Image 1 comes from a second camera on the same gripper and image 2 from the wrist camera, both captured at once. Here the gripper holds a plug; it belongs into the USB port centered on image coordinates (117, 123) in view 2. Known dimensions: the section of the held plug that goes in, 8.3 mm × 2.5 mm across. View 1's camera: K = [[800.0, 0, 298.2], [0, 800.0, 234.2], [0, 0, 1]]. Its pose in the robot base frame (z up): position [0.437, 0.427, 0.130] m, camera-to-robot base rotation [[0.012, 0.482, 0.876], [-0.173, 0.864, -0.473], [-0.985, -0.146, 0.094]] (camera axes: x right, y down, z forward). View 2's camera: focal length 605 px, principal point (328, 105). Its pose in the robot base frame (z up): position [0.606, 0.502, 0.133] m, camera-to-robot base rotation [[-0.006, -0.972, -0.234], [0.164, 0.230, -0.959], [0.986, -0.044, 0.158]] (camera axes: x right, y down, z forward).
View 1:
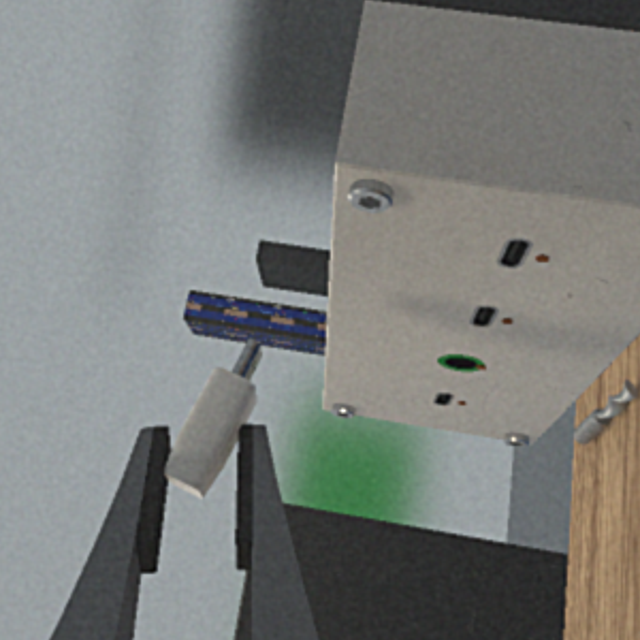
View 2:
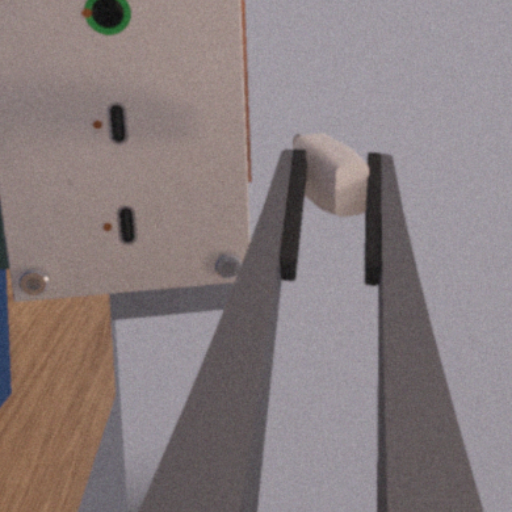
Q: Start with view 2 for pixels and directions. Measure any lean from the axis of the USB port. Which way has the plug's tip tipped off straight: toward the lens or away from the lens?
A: Away from the lens, by 4°.

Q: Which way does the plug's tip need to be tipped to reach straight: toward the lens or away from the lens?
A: Toward the lens, by 4°.

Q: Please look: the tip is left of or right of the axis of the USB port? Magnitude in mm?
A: 38.9 mm right

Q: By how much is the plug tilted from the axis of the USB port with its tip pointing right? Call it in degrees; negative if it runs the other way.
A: -15
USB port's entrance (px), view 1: (483, 316)
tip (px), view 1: (255, 347)
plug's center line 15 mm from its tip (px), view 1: (214, 426)
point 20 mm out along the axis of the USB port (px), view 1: (476, 425)
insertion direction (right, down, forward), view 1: [0.17, -0.86, 0.47]
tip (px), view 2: (297, 152)
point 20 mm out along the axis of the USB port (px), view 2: (100, 150)
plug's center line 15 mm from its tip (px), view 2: (327, 172)
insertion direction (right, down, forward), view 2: [-0.16, -0.23, 0.96]
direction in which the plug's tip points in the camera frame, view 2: [-0.42, -0.19, 0.89]
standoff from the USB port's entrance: 14.3 mm
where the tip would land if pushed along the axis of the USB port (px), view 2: (290, 134)
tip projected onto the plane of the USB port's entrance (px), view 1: (271, 273)
